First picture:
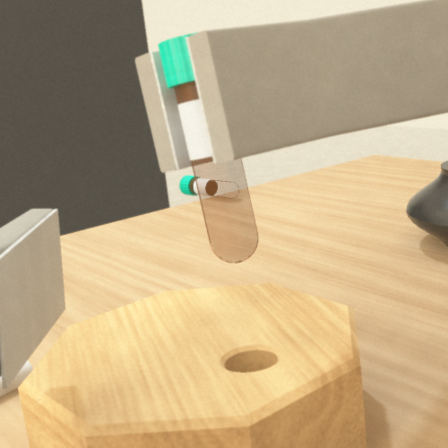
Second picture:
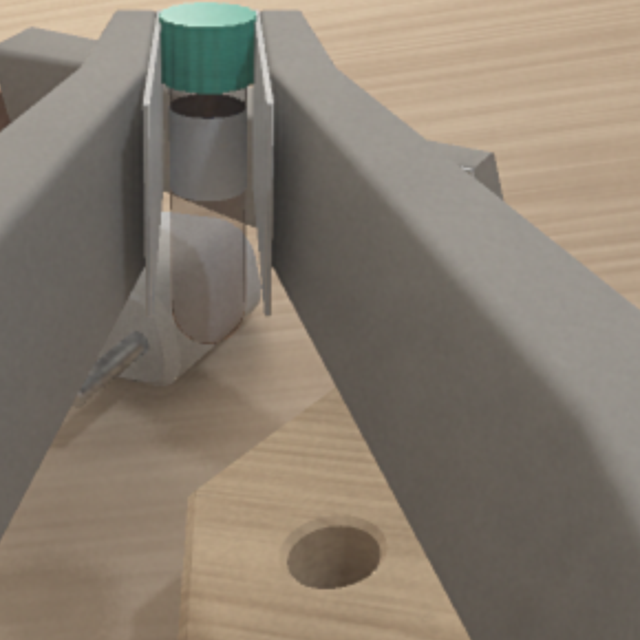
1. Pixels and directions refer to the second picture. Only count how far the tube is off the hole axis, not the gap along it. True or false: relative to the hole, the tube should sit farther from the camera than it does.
False

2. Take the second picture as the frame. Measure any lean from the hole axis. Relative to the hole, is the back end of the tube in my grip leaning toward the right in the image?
Yes

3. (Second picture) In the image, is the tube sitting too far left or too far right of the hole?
Left

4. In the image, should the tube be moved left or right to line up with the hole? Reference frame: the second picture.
Right
